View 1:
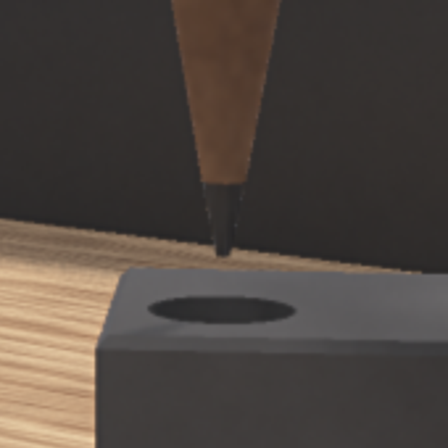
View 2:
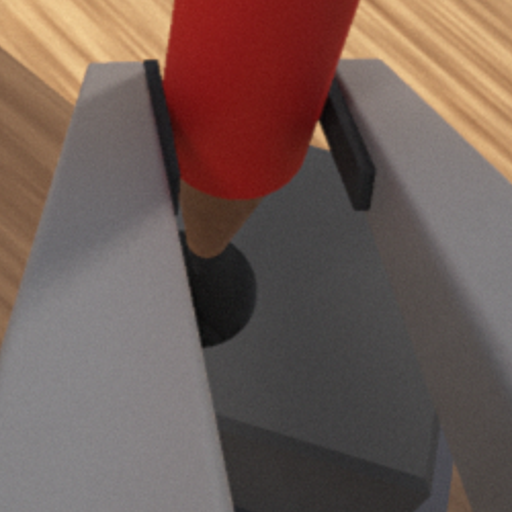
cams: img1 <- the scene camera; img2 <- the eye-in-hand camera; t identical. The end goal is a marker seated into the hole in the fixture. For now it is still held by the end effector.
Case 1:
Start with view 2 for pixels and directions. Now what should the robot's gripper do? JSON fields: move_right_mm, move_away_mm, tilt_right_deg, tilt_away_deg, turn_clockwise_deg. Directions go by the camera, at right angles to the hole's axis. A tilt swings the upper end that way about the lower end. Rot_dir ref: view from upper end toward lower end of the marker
{"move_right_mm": -0.1, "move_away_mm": 0.2, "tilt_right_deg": 0, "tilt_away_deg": 0, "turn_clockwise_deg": 0}
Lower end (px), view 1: (223, 256)
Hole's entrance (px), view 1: (221, 309)
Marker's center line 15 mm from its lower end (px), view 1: (224, 132)
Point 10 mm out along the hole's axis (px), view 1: (222, 228)
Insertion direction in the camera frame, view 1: [-0.02, 0.95, 0.31]
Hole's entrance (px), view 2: (194, 287)
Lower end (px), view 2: (199, 269)
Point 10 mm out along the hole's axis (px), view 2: (201, 257)
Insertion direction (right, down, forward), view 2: [-0.08, 0.58, 0.81]
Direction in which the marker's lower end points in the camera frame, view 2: [-0.08, 0.58, 0.81]
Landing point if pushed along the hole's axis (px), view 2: (194, 288)
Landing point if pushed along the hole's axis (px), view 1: (222, 310)

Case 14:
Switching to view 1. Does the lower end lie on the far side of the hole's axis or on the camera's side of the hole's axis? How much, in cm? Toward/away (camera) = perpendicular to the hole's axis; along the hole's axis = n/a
0.02 cm to the camera's side

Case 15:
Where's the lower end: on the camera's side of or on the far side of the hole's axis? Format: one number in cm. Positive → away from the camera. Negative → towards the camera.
-0.02
